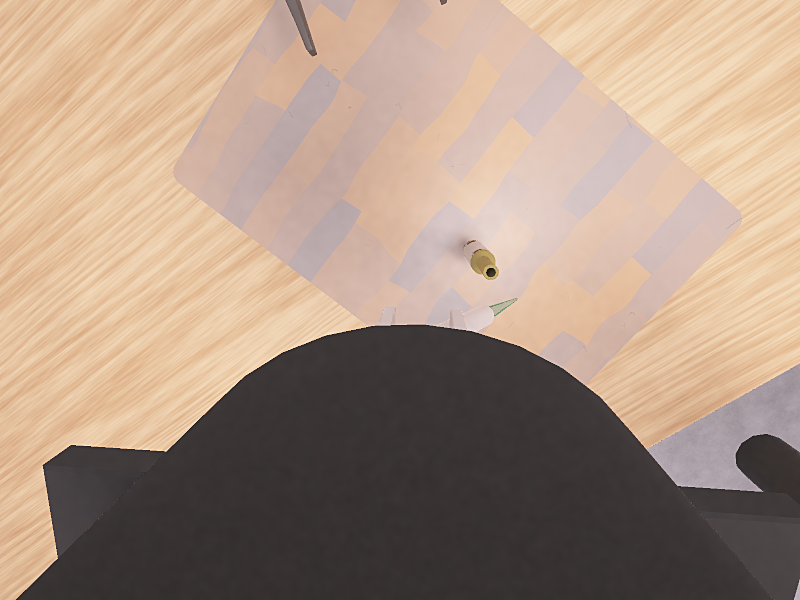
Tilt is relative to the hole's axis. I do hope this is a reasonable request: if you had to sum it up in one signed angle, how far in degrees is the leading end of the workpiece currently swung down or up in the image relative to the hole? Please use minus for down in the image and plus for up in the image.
-1.9°

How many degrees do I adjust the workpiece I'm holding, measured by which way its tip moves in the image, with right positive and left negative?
-29.1°

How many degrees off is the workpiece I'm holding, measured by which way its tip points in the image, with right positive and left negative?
29.1°

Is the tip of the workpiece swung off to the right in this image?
Yes.

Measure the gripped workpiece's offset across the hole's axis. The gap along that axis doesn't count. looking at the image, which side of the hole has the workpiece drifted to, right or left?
right
